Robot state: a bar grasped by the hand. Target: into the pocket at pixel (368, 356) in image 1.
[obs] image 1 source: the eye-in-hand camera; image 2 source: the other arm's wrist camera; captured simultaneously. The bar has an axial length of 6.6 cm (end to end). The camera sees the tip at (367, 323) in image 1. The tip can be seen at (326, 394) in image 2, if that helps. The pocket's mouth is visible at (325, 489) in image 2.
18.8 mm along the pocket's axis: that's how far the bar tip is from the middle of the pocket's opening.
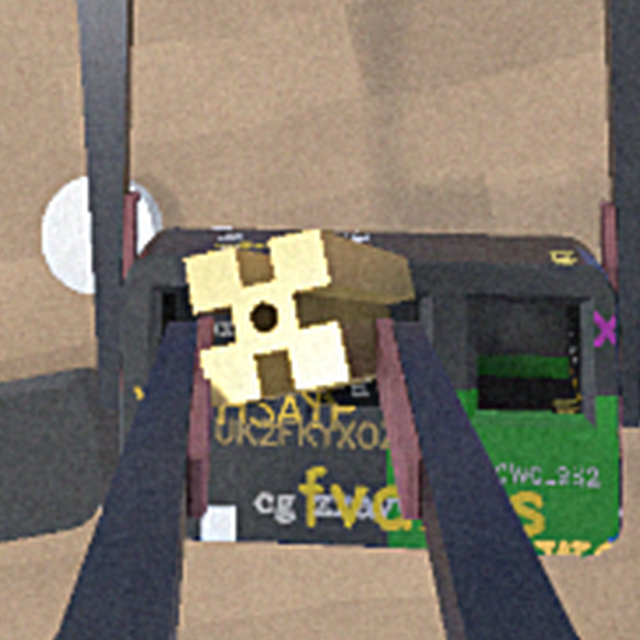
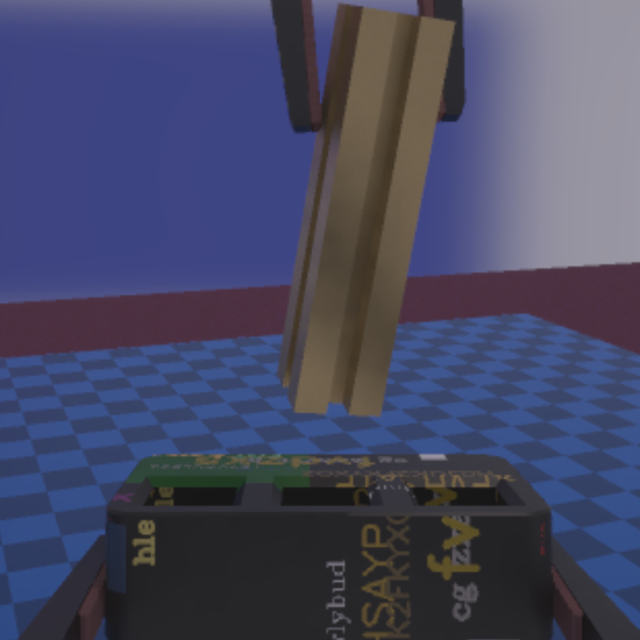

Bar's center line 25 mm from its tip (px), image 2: (351, 257)
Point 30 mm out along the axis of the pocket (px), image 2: (325, 324)
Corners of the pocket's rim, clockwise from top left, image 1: (316, 300), (420, 303), (421, 412), (316, 408)
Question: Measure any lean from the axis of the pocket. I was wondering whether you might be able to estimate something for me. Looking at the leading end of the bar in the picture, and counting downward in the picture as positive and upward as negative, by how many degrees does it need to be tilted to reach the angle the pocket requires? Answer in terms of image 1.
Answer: -14°
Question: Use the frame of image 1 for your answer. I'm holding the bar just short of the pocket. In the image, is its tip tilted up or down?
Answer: Down
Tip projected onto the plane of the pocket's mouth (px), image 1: (368, 290)
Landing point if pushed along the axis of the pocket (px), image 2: (327, 505)
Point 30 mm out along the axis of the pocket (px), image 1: (368, 419)
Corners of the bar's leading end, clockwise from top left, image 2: (276, 373), (356, 378), (380, 416), (293, 412)
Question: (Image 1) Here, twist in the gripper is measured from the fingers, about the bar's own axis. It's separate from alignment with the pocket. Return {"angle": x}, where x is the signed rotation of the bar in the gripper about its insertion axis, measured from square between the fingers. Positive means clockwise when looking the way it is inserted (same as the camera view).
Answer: {"angle": -11}
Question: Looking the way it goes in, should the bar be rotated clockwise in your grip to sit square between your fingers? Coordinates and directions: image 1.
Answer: Yes
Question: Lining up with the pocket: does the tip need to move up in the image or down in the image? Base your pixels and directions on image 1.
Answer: Down
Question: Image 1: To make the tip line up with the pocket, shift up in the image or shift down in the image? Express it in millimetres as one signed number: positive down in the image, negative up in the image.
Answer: +10
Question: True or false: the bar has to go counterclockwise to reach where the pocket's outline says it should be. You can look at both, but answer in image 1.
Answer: False.
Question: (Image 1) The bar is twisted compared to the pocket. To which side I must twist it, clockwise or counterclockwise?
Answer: Clockwise
